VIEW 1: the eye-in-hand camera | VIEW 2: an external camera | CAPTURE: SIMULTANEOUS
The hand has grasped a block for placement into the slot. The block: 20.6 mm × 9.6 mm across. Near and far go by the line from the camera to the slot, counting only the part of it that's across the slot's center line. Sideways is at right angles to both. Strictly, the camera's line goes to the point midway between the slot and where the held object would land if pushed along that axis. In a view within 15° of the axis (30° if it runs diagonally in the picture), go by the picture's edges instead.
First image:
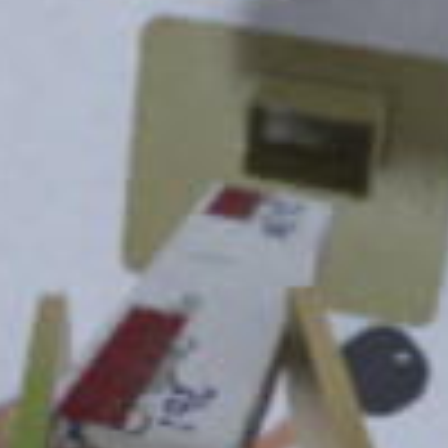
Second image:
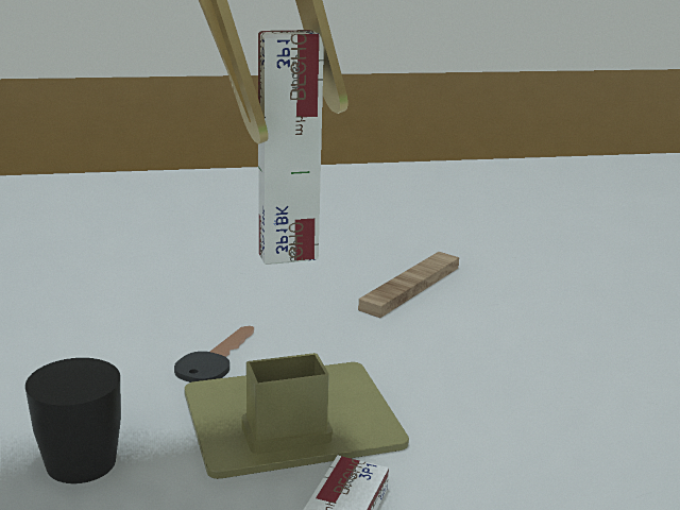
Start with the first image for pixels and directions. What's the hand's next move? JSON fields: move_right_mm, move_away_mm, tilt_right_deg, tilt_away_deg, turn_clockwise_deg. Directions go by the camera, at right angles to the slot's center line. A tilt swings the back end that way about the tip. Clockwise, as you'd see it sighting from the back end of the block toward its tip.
{"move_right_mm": 0.1, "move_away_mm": -0.1, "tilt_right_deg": 0, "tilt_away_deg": 0, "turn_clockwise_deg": 0}

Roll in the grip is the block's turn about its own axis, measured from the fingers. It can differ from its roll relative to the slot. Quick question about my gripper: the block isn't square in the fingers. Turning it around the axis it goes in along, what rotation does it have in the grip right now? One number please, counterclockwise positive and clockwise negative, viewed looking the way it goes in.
-7°

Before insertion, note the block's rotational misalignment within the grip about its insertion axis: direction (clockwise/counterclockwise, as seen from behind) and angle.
Clockwise, 7°
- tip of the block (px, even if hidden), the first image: (270, 218)
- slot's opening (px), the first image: (308, 150)
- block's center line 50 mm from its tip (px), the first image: (205, 335)
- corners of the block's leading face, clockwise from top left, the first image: (220, 187), (327, 206), (320, 249), (215, 230)
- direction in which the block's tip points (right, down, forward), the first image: [0.21, -0.27, 0.94]
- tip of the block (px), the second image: (288, 258)
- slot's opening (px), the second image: (287, 368)
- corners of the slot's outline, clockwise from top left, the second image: (249, 362), (314, 354), (325, 374), (257, 382)
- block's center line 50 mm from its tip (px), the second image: (289, 128)
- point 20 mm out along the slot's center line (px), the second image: (287, 323)
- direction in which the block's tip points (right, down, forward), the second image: [-0.03, 0.92, 0.40]
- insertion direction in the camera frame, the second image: [-0.03, 0.92, 0.40]
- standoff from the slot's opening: 47.2 mm
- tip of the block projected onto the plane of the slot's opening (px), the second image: (287, 368)
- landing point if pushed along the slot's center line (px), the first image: (307, 150)

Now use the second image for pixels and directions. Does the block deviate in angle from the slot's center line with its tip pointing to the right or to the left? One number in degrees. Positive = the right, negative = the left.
0
